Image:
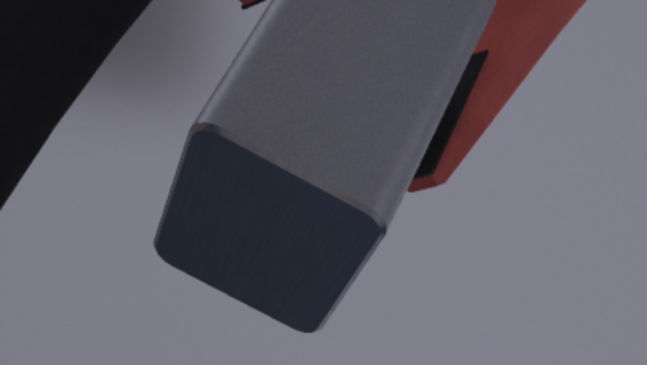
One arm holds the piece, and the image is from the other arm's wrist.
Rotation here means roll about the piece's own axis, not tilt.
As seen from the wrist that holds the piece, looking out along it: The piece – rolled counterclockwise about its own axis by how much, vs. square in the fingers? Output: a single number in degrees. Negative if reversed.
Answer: -31.1

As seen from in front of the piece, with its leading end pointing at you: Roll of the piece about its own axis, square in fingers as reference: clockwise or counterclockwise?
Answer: counterclockwise
